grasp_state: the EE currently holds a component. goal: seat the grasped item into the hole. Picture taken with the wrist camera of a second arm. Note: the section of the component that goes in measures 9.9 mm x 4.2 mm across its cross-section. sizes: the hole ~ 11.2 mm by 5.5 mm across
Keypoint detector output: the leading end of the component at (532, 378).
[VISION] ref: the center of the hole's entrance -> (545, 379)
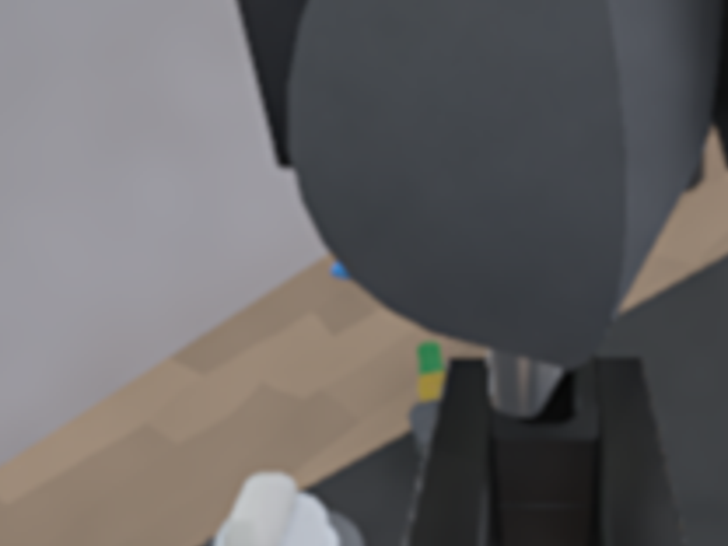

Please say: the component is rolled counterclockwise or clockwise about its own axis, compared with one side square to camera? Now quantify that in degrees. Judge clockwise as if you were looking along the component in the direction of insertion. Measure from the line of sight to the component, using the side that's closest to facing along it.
Clockwise, 23°
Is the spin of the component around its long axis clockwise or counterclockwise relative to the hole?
Clockwise
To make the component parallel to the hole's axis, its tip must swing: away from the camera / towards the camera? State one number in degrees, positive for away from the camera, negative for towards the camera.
0
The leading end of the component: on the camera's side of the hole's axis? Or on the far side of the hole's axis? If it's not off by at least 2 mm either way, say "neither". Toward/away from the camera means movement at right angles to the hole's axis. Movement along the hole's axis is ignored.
Camera's side
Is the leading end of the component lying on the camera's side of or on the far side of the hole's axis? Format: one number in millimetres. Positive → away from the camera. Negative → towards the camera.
-4.0
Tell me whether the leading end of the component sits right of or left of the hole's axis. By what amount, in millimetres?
Left, 1.1 mm
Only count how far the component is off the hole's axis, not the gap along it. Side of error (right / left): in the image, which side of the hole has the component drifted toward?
Left
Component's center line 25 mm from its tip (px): (528, 80)
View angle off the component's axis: 48°
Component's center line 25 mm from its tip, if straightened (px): (528, 80)
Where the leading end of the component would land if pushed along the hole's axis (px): (532, 410)
